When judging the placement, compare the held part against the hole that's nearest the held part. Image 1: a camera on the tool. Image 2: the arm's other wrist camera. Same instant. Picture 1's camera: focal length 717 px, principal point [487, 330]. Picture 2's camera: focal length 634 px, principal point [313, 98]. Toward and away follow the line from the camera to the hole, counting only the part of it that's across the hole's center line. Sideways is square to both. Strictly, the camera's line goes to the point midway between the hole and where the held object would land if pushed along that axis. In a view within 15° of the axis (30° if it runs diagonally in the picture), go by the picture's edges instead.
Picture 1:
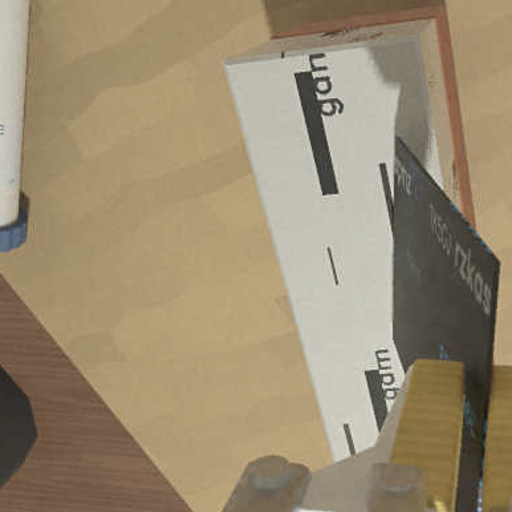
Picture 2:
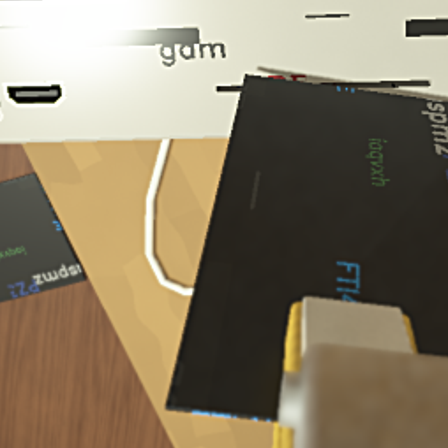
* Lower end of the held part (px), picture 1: [395, 243]

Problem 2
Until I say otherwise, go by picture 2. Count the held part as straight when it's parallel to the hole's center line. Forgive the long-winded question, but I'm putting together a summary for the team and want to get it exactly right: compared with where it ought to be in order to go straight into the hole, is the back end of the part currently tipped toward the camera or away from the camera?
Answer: Away
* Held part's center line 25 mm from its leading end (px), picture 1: [412, 280]
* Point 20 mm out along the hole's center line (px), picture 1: [391, 299]
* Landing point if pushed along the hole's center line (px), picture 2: [352, 85]

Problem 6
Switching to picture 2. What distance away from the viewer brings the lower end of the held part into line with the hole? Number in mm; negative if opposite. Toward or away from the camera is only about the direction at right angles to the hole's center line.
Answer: 0.4

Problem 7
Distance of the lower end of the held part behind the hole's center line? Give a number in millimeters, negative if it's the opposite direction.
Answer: -0.4

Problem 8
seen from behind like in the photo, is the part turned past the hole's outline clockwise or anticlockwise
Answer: clockwise

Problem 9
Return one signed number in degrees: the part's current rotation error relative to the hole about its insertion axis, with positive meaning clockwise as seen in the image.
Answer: 11
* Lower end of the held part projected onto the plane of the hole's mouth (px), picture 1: [397, 239]

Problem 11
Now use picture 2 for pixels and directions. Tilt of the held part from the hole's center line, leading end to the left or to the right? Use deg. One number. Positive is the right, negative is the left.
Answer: -1
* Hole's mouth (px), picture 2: [322, 86]
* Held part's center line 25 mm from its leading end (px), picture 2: [354, 152]
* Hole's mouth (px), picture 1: [401, 266]
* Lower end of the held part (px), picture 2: [352, 89]
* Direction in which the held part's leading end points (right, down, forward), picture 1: [-0.27, -0.43, 0.86]
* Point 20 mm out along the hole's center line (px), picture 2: [319, 110]
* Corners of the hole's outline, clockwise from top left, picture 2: [218, 86], [428, 79], [428, 86], [218, 92]
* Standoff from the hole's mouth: 3.4 mm
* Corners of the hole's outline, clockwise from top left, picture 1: [378, 165], [386, 165], [421, 353], [415, 354]
